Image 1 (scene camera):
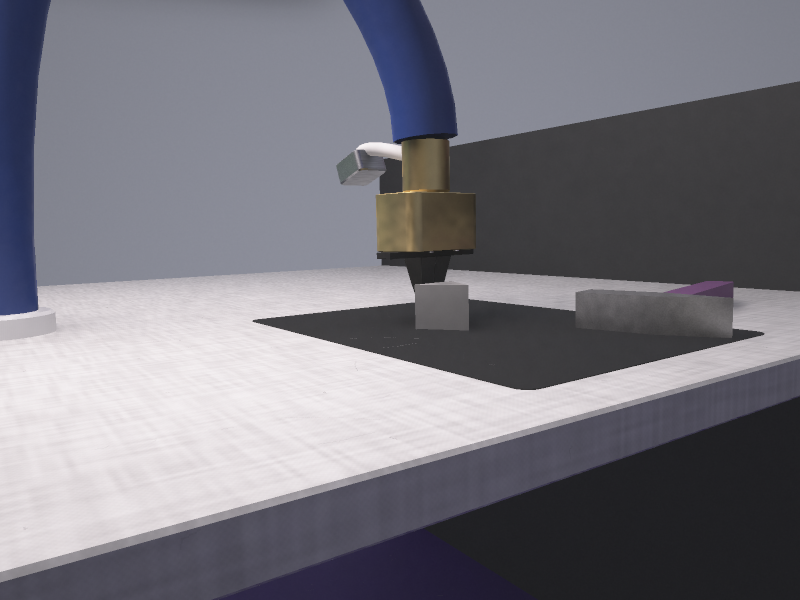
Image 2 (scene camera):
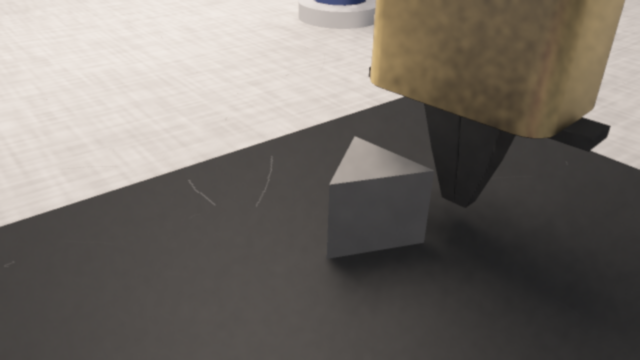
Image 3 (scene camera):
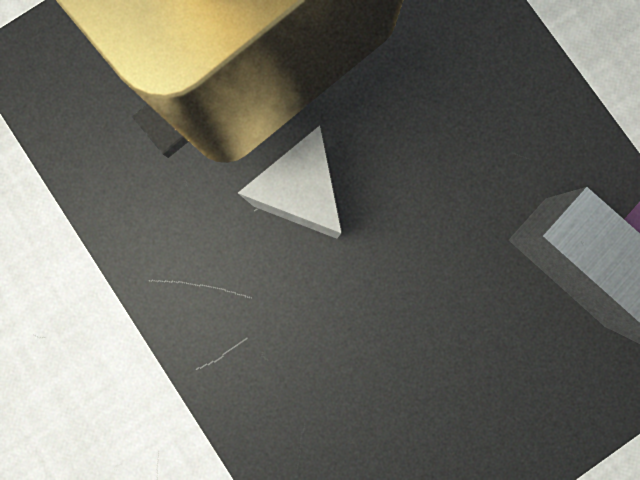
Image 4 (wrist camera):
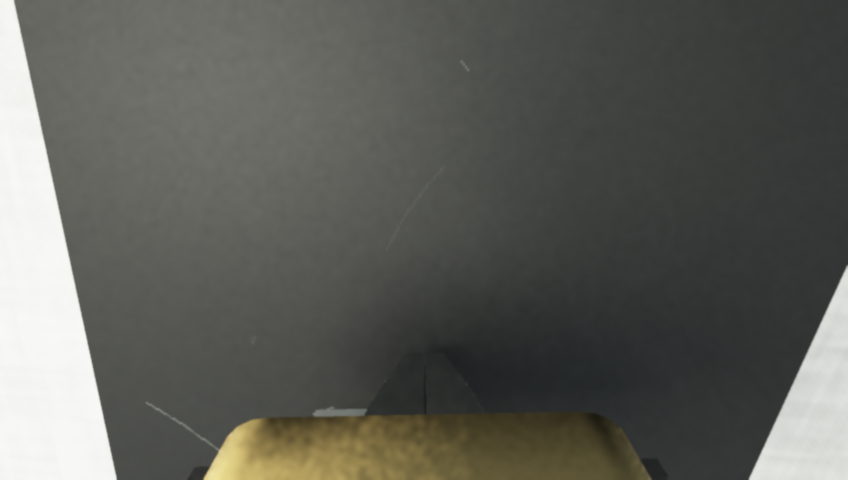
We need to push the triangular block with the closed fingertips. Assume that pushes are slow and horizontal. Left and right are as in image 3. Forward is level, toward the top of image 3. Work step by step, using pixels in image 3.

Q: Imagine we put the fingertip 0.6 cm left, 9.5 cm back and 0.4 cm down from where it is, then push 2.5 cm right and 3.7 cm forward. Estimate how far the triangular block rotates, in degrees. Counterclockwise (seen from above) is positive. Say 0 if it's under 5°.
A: Center of mass: (301, 192)
Path: (269, 287) to (317, 215)
Looking along the push, its line passes 1.2 cm right of the center of mass.
Pushing on the right turns it counterclockwise.
Answer: 52
